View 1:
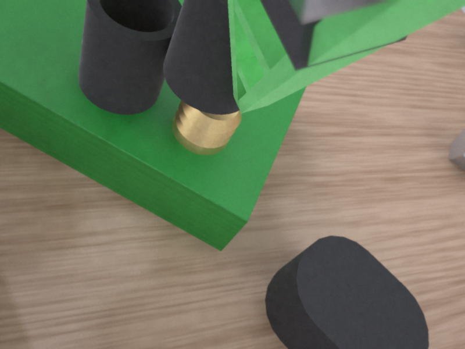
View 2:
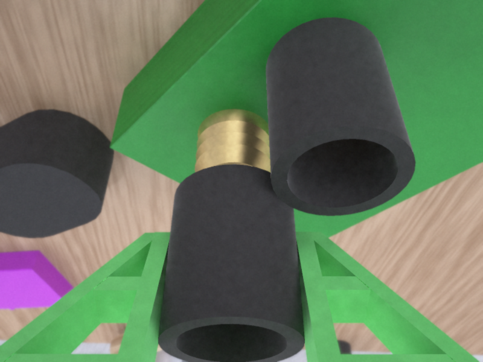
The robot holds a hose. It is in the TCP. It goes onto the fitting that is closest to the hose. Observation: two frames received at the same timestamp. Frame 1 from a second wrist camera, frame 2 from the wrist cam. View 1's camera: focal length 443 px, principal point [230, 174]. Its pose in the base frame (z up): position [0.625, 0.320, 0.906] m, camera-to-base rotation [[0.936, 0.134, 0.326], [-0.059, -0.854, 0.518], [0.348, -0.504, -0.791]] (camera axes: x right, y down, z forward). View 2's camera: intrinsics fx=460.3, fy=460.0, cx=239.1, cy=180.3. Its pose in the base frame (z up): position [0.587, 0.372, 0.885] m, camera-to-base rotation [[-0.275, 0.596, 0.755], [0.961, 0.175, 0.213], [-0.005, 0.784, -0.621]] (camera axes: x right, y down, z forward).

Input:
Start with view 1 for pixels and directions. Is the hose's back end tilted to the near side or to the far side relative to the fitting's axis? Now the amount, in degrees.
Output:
0 deg
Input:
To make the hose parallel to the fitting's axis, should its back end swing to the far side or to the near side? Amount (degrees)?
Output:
0 deg
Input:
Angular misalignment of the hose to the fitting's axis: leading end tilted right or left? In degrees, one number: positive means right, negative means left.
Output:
0
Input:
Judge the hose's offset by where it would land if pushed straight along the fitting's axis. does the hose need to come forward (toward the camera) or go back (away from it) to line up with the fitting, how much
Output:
back, 2.7 mm
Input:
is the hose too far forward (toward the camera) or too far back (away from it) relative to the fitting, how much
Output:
too far forward, 2.7 mm
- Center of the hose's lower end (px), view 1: [208, 78]
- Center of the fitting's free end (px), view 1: [216, 100]
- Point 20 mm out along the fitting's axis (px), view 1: [247, 37]
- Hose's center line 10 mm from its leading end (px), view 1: [223, 44]
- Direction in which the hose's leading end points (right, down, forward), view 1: [-0.35, 0.50, 0.79]
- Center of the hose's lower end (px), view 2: [233, 201]
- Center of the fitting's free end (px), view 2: [233, 182]
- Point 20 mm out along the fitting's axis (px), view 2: [232, 276]
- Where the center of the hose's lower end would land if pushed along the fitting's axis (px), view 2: [234, 167]
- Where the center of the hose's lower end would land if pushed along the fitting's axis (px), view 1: [198, 100]
